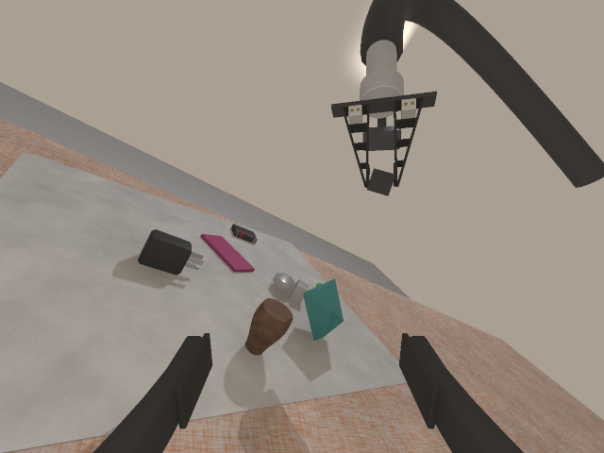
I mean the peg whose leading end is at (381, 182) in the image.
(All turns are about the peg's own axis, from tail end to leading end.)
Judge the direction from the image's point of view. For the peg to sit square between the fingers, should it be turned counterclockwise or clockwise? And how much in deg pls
Counterclockwise, 19.2°
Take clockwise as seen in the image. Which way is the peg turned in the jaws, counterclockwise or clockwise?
Clockwise
